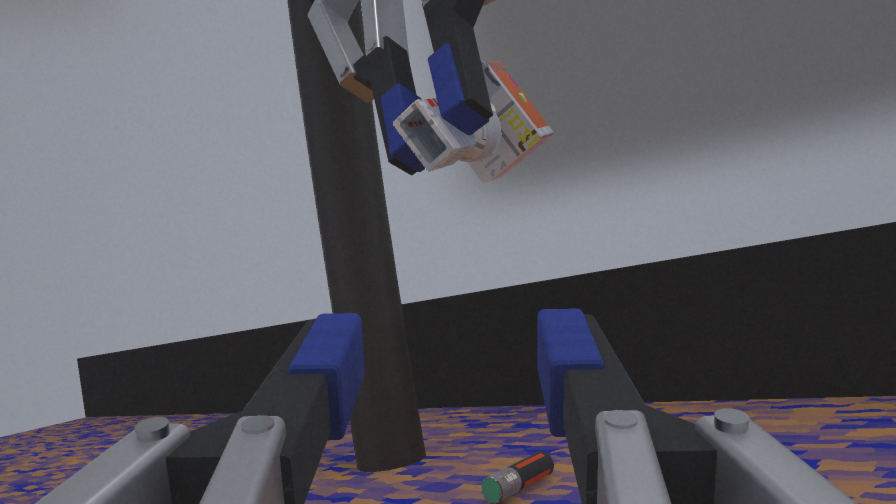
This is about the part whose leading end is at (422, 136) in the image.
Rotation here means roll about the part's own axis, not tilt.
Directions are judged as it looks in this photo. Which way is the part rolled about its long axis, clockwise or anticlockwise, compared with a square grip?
Anticlockwise
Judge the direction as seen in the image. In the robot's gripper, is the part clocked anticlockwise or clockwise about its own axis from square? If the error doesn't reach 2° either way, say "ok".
Anticlockwise
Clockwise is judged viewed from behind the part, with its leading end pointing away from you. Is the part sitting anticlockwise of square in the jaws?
No
